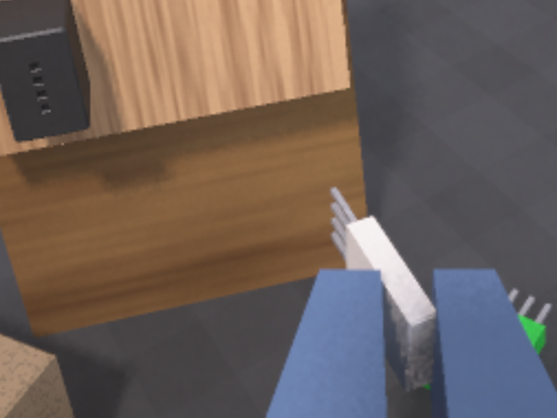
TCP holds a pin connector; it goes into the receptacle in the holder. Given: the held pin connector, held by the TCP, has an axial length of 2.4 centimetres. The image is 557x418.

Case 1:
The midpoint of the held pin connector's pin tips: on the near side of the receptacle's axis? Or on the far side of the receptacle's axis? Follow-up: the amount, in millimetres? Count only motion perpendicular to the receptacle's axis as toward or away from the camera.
far side, 3.6 mm
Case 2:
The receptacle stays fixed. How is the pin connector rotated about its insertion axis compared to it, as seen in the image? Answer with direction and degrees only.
clockwise 5 degrees
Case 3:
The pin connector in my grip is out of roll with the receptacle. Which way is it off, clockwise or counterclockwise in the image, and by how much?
Clockwise, by 5°.
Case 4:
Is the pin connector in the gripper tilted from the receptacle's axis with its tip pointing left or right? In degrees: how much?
left, 13°
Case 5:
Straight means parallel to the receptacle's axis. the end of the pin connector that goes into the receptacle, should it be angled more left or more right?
right
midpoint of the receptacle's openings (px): [40, 88]
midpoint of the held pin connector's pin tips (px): [333, 212]
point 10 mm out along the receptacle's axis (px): [36, 130]
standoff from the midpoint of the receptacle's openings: 30.9 mm
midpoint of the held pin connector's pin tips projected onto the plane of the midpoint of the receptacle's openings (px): [295, 75]
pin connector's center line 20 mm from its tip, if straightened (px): [367, 334]
